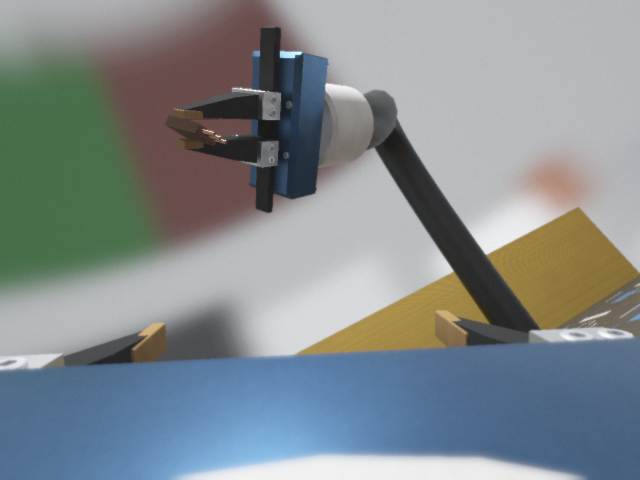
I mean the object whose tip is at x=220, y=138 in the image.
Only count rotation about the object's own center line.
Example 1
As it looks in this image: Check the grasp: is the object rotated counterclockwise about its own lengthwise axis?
no
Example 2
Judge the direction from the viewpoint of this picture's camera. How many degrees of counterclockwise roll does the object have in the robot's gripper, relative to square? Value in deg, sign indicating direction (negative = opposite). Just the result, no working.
-29
